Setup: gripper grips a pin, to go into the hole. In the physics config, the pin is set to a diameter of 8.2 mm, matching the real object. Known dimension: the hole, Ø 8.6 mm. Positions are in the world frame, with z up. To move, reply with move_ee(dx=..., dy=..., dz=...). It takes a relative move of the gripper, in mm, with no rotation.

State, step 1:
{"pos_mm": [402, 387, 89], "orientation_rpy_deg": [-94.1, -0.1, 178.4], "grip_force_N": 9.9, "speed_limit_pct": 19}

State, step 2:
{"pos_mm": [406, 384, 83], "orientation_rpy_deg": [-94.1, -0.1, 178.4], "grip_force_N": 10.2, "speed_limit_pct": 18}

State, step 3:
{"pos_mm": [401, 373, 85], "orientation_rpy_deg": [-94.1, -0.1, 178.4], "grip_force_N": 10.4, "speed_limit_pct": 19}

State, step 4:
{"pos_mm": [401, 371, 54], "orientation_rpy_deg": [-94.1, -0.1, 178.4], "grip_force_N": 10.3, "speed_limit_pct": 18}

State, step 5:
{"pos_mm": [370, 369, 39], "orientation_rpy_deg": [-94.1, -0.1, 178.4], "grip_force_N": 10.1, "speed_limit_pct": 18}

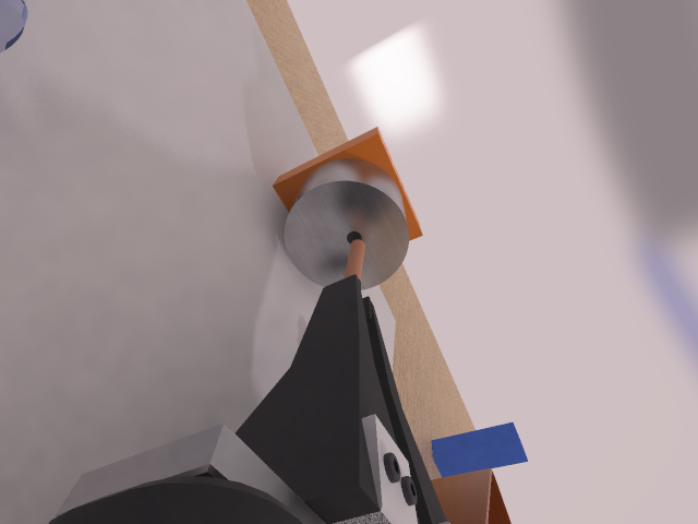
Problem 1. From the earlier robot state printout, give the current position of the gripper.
[370, 369, 39]
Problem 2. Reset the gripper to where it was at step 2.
move_ee(dx=36, dy=15, dz=44)
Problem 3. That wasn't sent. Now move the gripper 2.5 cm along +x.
move_ee(dx=25, dy=0, dz=0)
